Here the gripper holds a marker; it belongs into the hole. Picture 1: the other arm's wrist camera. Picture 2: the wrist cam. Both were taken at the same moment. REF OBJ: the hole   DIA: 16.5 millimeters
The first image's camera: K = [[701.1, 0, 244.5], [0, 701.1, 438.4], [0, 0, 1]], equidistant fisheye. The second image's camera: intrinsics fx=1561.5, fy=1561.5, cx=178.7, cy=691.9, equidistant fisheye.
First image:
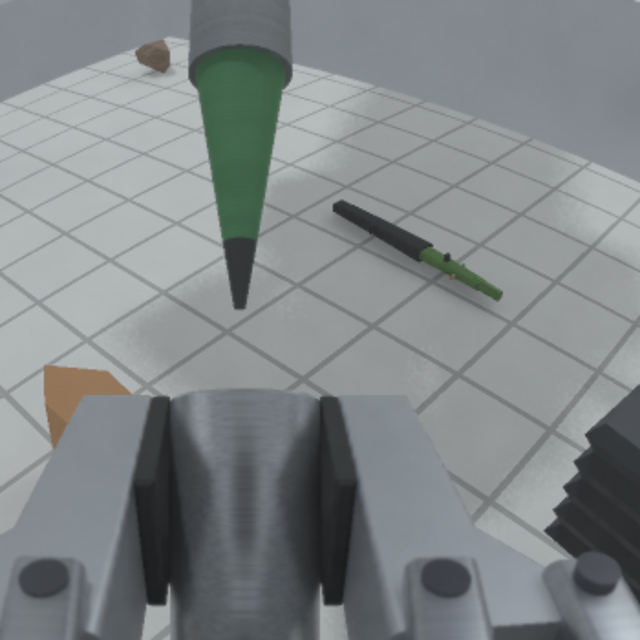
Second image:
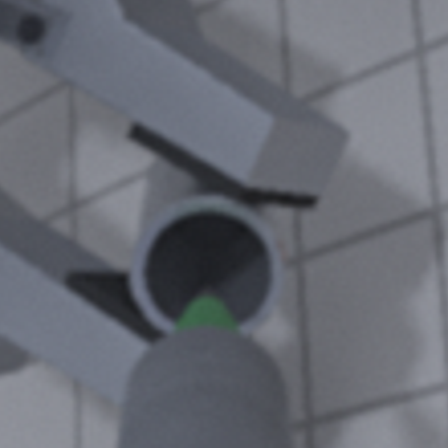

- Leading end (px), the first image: (239, 308)
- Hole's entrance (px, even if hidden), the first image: (245, 399)
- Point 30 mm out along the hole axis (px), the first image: (245, 191)
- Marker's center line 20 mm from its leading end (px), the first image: (240, 175)
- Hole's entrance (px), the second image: (208, 272)
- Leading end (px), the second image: (207, 294)
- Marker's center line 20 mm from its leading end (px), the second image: (206, 346)
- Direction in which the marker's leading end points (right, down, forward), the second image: [0.02, -0.52, 0.86]
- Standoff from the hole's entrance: 1.24 cm
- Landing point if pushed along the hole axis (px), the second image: (208, 266)
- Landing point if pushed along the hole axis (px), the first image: (239, 399)
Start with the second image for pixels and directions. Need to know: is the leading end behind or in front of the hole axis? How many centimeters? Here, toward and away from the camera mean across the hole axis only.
In front, 0.08 cm
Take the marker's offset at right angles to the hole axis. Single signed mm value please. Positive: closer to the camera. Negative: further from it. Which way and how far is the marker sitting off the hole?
0.8
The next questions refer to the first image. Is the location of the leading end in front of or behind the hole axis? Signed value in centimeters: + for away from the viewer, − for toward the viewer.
-0.03
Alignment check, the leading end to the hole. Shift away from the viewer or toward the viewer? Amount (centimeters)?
Away, 0.03 cm
